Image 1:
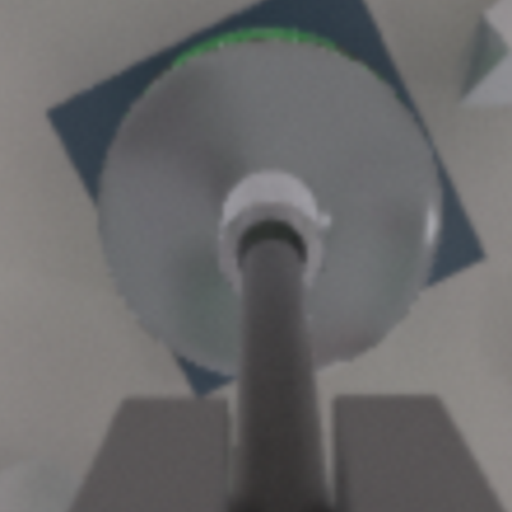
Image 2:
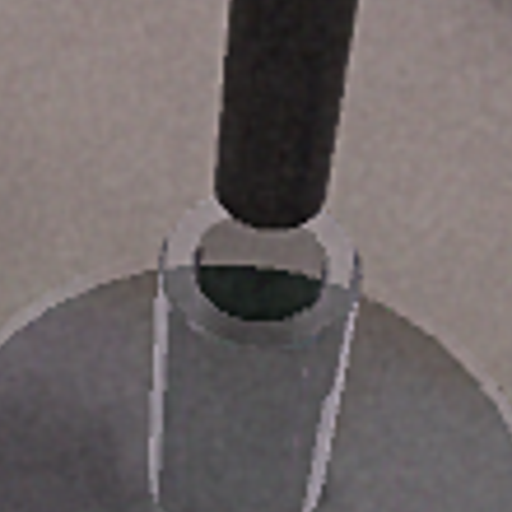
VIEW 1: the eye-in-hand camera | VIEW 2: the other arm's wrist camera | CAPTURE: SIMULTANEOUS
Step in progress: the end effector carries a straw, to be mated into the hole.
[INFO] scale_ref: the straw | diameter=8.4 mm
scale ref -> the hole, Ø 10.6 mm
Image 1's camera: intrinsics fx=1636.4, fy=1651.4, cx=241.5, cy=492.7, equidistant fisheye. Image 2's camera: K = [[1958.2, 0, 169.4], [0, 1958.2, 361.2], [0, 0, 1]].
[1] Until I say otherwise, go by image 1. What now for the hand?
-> It's lined up and straight, so slide it straight in.
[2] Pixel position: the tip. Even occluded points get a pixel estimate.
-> (272, 268)
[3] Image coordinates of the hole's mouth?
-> (271, 254)
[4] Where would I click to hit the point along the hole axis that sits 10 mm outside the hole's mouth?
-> (272, 268)
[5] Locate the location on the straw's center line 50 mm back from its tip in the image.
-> (275, 358)
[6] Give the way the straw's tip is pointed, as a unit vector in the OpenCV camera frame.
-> [0.01, -0.33, 0.94]
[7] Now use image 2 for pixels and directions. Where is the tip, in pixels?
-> (270, 185)
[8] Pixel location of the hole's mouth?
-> (261, 265)
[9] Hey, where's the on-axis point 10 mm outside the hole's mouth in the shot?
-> (271, 184)
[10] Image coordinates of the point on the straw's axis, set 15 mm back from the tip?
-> (288, 44)
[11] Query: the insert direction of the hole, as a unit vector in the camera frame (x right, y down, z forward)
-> [-0.03, 0.55, 0.83]
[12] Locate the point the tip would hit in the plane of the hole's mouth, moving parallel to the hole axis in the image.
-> (261, 265)
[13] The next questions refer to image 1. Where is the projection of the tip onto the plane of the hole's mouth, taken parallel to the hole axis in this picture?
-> (271, 254)
